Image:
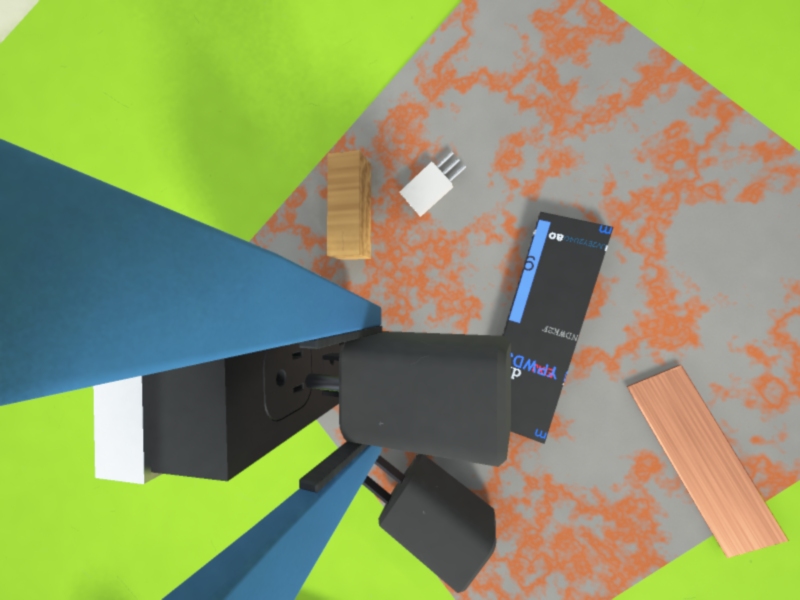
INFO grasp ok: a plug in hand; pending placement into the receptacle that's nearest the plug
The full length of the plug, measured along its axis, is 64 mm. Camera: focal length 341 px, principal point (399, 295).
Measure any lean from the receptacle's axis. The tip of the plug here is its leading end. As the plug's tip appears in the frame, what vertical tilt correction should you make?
Tip tilted down

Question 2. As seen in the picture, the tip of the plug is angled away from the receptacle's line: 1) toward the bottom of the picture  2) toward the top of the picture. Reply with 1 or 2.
2

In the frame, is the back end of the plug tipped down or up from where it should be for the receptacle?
down

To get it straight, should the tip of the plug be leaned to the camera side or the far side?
Lean it 5° to the camera side.

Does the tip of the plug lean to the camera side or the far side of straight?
It leans to the far side, by 5°.

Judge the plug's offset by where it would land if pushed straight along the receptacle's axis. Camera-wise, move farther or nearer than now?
Farther

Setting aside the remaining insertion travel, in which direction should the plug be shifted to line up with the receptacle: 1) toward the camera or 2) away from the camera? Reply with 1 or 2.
2

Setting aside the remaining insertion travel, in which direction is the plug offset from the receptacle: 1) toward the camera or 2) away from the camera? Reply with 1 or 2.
1
